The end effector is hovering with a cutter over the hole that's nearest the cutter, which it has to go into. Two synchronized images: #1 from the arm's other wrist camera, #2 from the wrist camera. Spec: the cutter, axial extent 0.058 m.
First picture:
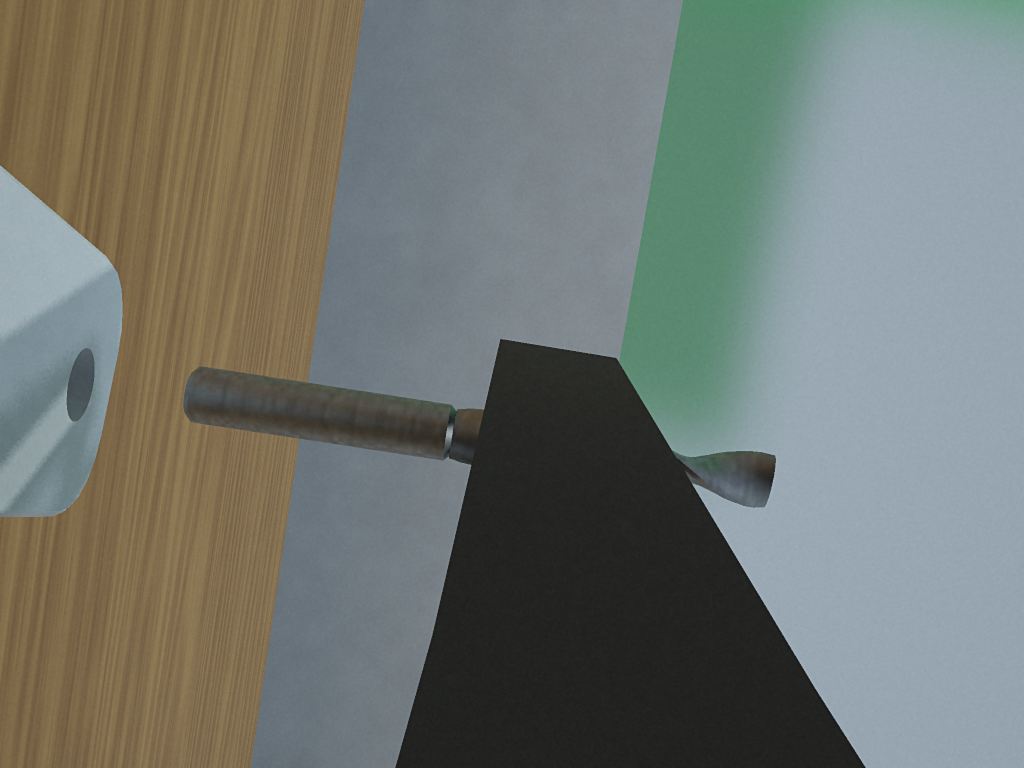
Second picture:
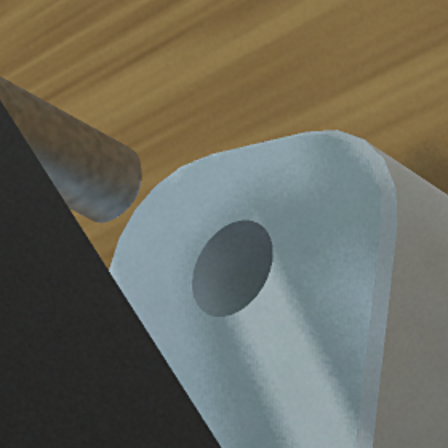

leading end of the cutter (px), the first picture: [191, 393]
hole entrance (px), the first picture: [81, 384]
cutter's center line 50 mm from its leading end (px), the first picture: [694, 470]
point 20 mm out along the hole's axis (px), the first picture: [290, 417]
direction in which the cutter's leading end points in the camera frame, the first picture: [-0.99, -0.15, -0.02]
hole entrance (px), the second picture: [231, 267]
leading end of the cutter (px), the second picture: [117, 187]
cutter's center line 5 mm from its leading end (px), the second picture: [61, 157]
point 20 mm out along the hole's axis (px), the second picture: [10, 132]
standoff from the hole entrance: 10.0 mm
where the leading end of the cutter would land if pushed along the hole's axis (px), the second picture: [224, 253]
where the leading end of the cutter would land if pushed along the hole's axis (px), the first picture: [86, 377]

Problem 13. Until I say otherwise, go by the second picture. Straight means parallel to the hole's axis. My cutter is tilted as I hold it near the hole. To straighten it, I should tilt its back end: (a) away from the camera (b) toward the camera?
a

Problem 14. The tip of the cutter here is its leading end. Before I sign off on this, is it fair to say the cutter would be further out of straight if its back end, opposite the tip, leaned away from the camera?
No

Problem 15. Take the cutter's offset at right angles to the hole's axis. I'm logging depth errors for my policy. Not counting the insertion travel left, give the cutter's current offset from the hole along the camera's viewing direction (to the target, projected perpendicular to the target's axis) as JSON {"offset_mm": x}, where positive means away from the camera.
{"offset_mm": 1.4}

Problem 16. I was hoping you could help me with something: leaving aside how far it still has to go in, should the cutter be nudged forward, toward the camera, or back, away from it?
forward

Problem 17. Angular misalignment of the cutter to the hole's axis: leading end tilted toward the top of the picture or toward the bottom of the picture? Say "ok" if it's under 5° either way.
ok

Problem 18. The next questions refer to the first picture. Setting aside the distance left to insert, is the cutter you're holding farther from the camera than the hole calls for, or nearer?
Farther

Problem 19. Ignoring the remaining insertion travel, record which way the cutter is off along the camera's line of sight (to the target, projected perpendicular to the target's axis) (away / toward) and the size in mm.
Away, 1.3 mm

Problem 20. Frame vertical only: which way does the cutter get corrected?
Toward the bottom

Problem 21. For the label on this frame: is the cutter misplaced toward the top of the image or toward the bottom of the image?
Top
